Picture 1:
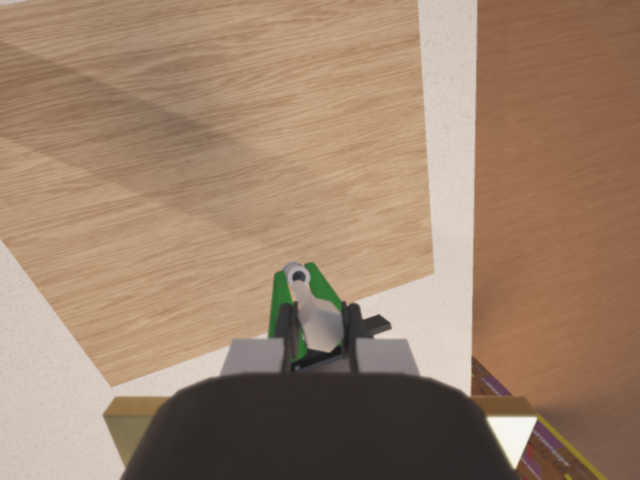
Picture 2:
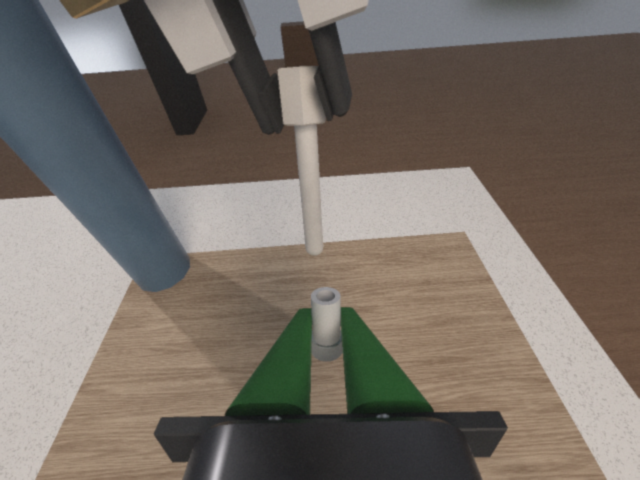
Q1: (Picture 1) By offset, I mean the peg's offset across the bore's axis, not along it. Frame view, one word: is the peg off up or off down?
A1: down
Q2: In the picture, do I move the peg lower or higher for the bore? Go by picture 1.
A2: Move it higher in the picture.
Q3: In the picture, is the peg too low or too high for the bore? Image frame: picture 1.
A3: It's too low in the picture.
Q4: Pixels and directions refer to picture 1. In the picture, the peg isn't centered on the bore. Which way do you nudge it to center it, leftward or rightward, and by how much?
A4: Rightward, 4.0 mm
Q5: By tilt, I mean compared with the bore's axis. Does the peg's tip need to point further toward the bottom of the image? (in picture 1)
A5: Yes
